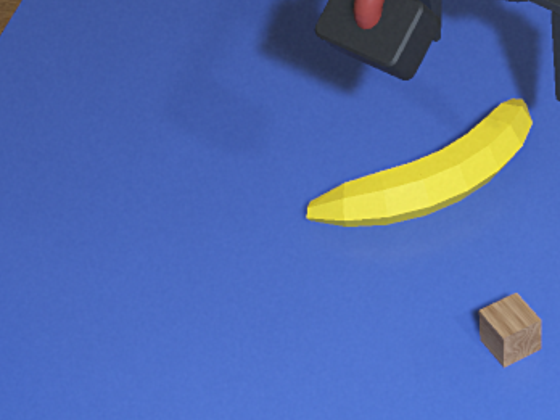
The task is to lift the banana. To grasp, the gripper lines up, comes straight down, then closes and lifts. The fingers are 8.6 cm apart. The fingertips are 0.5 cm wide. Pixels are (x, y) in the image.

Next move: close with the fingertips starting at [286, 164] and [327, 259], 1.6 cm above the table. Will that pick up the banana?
No.
